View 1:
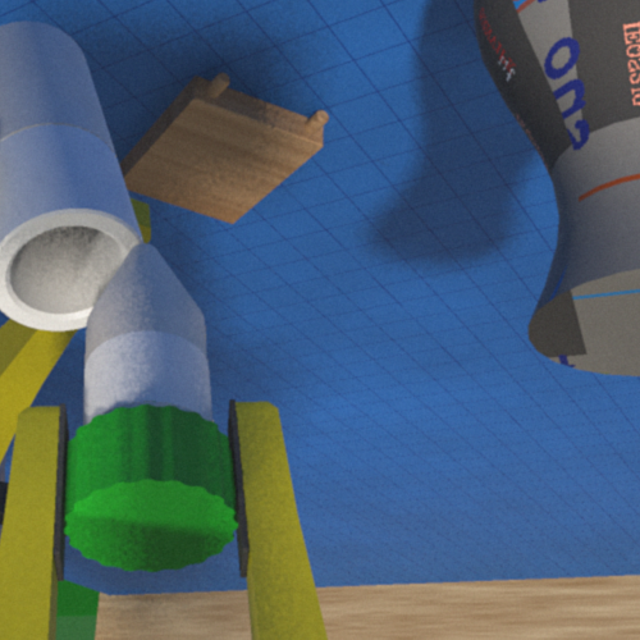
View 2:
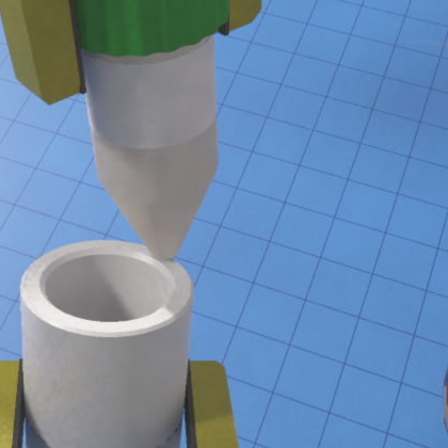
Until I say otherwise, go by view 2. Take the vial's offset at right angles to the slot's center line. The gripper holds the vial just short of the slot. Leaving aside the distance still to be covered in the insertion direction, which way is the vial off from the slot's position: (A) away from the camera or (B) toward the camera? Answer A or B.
A
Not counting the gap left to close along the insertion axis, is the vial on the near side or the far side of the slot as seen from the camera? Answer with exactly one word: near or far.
far
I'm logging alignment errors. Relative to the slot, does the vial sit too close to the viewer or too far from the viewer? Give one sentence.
It sits too far from the viewer.
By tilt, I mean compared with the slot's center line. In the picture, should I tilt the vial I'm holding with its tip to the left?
Yes
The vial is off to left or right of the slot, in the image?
Right
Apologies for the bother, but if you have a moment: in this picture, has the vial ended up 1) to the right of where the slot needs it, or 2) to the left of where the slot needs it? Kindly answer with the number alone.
1
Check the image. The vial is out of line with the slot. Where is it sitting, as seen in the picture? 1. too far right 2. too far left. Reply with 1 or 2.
1
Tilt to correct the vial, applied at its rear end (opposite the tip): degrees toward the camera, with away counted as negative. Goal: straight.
-8°
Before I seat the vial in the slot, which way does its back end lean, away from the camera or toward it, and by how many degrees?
Toward the camera, by 8 degrees.
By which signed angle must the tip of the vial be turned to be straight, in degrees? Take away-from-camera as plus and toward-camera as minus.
-8°
